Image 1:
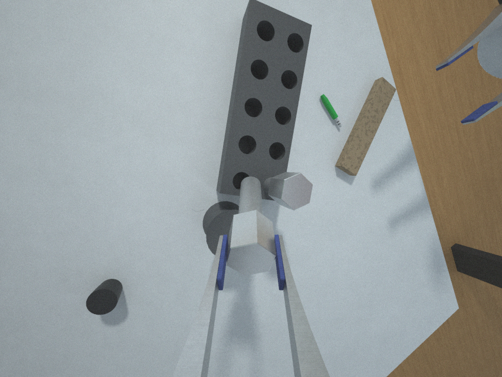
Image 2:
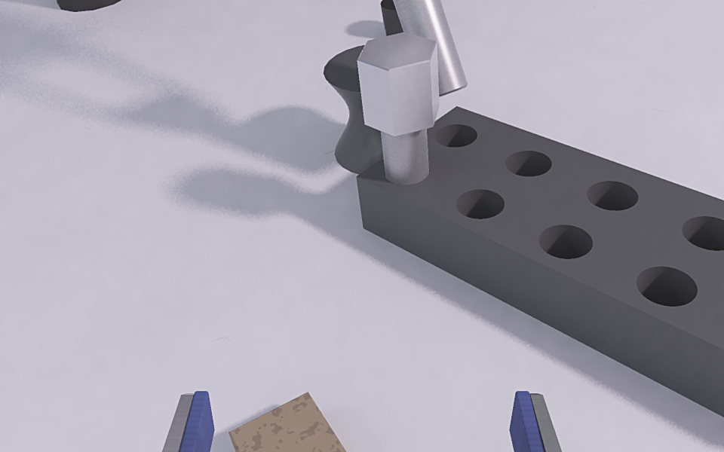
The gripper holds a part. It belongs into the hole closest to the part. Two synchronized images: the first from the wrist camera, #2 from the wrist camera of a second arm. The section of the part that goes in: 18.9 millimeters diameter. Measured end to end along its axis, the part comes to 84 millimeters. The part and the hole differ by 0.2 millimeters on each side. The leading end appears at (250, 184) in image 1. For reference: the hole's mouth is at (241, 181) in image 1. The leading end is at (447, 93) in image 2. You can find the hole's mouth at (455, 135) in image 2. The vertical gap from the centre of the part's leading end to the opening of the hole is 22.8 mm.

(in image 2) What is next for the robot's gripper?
Tilt the part's rear end 17° to the right and 28° toward the viewer, pivoting on its leading end. Move the part 3.1 mm to the right and 1.9 mm away from the viewer. Then push it straight in.
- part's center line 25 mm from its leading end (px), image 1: (250, 200)
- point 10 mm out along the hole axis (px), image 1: (244, 181)
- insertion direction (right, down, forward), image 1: [-0.28, -0.10, 0.95]
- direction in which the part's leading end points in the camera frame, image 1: [0.00, -0.55, 0.83]
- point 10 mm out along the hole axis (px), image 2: (455, 116)
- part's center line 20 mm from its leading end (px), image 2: (432, 48)
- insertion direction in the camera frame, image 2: [0.10, 0.77, 0.63]
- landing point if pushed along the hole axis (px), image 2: (449, 138)
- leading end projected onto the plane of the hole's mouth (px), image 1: (244, 182)
